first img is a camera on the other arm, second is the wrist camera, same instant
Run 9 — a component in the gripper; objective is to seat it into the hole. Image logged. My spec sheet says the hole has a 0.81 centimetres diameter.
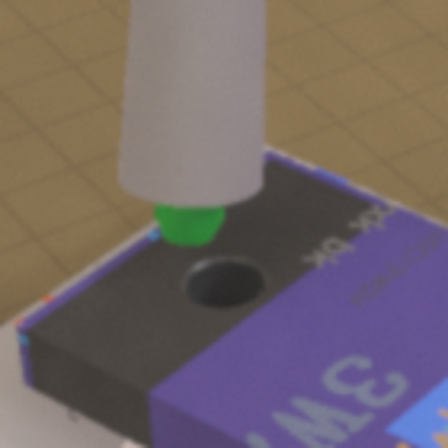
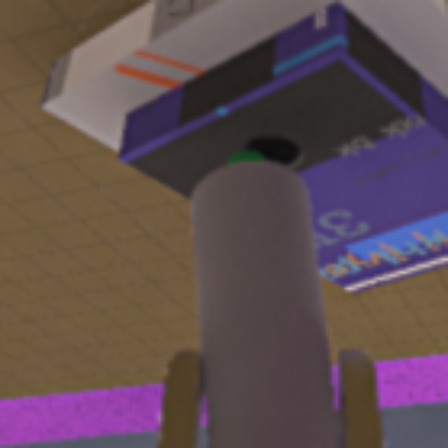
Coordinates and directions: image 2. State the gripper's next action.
Tilt the component's rear end 7 degrees left and 12 degrees away from the camera, pivoting on its tip. Shift the component 3.3 mm right and 3.5 mm away from the camera. Then slide it straight in.

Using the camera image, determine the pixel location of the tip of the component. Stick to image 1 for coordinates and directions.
(188, 235)

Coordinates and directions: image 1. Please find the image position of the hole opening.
(225, 281)

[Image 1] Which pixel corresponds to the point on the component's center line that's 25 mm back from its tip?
(198, 6)

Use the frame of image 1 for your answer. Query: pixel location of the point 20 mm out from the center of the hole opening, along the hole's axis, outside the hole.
(212, 120)

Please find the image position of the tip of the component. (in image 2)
(246, 164)

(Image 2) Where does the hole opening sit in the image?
(271, 154)

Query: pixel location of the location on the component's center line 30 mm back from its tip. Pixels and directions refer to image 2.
(269, 387)

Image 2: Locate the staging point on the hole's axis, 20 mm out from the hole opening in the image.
(265, 297)

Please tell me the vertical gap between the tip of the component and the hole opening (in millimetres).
3.9 mm

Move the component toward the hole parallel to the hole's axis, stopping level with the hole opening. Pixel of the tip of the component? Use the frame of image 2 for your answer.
(247, 139)

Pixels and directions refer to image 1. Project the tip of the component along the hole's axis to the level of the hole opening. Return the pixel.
(190, 265)

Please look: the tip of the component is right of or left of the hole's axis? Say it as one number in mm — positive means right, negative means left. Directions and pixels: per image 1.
-3.4

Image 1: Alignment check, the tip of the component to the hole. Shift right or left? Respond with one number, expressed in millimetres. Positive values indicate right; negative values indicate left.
3.4
